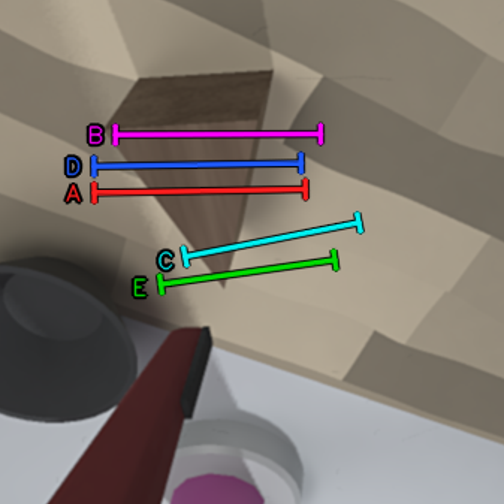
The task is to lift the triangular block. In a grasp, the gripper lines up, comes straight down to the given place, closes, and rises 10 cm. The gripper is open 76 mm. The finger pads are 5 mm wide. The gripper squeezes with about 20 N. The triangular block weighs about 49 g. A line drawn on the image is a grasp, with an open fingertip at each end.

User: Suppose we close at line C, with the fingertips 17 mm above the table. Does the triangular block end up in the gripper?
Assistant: Yes
